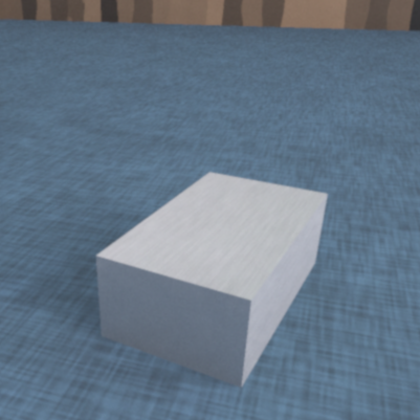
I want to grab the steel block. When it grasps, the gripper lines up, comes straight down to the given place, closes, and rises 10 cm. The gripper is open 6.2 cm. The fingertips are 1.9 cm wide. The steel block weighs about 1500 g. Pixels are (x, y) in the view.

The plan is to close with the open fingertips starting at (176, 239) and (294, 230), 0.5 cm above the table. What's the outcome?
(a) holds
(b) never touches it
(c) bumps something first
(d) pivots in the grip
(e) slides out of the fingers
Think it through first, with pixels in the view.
Way in: clear.
The fingers overlap it by 3.0 cm from their tips.
They meet a corner or a slope.
That's too steep for friction to hold.
Answer: e
